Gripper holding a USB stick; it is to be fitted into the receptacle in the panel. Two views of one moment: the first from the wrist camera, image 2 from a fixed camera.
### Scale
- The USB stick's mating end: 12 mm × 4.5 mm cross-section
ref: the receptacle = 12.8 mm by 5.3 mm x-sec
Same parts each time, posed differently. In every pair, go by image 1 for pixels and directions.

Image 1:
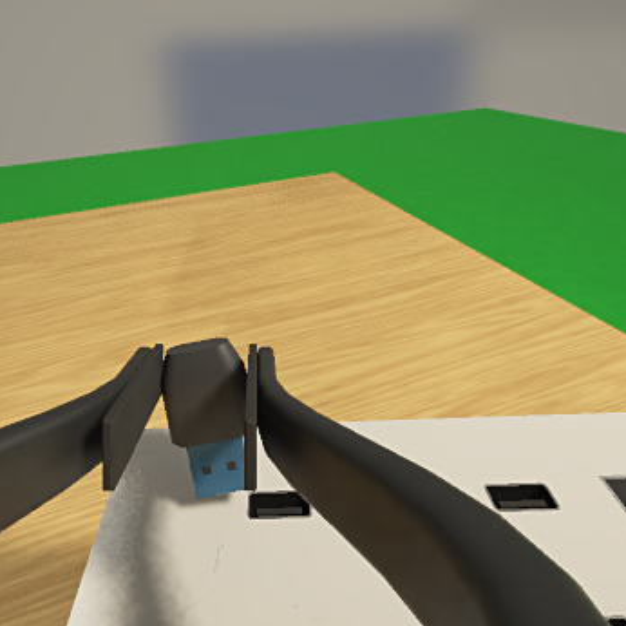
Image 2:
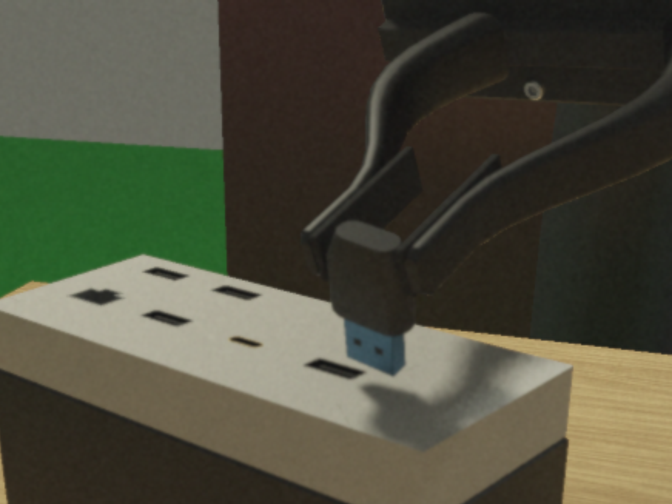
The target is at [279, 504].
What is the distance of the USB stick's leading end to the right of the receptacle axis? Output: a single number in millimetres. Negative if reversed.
-11.3
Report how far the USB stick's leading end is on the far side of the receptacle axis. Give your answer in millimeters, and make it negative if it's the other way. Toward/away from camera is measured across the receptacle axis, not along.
1.6

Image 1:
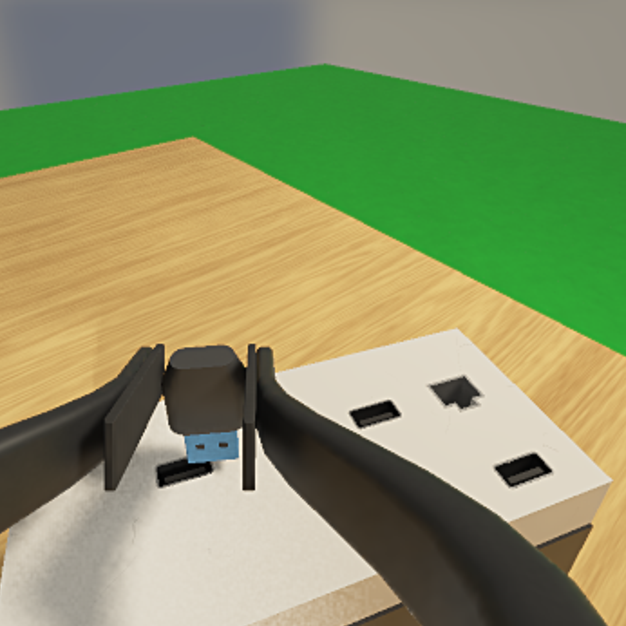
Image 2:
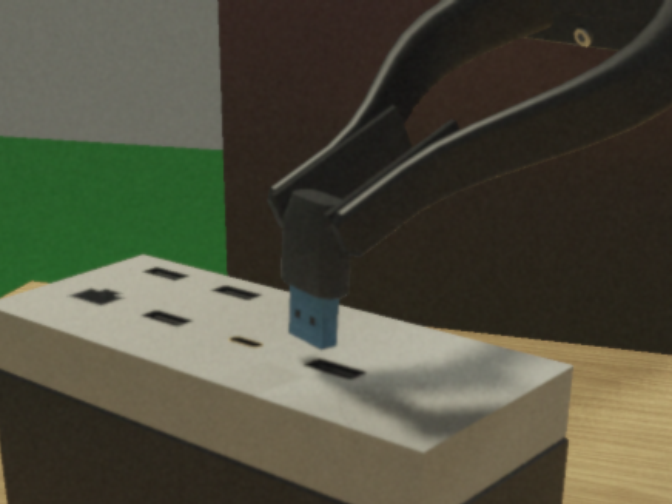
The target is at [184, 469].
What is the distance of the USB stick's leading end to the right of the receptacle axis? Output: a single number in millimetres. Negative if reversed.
7.2

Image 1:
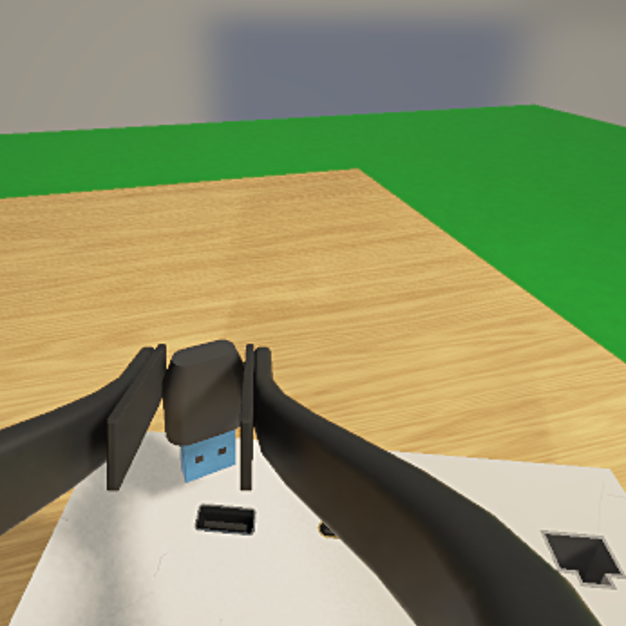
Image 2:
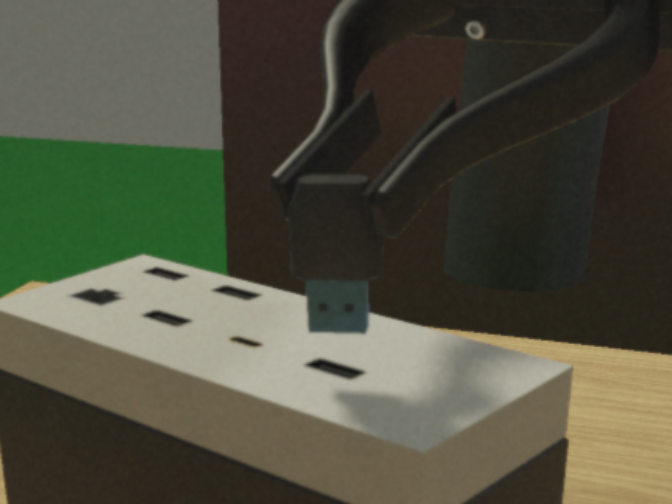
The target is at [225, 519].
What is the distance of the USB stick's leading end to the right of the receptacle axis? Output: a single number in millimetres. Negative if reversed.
-3.3
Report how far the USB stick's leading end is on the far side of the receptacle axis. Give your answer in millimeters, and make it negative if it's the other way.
5.1
